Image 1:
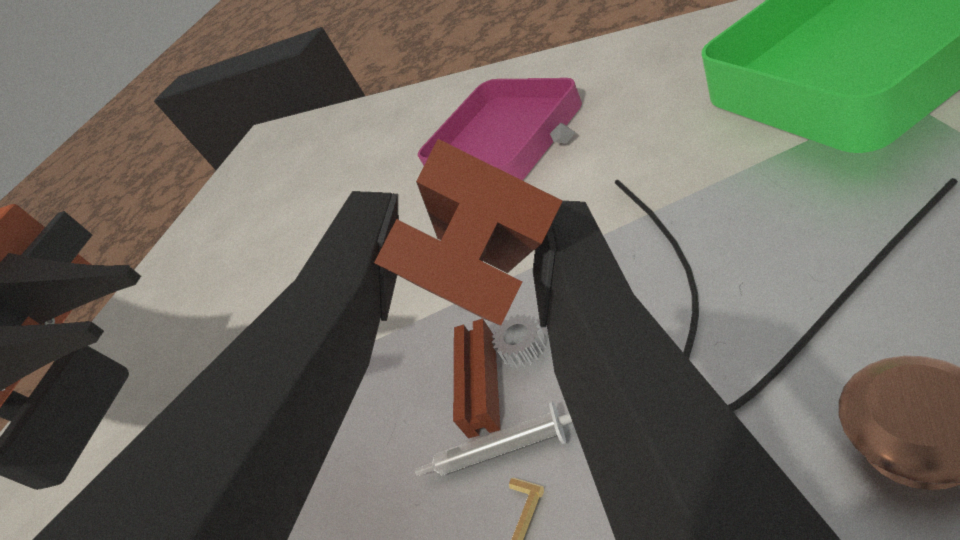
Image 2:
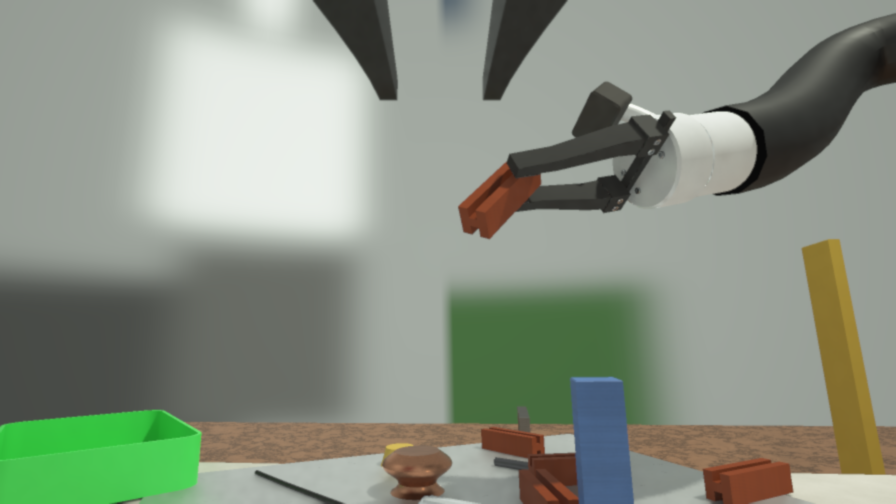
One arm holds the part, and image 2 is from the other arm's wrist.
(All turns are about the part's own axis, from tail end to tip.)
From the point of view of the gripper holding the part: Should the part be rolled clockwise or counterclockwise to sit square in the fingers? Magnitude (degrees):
counterclockwise, 24 degrees
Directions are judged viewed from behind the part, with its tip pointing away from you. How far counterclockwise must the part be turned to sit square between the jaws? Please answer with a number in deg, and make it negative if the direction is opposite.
24
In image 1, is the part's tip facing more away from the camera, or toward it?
away
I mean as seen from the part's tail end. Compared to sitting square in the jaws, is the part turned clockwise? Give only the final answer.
yes
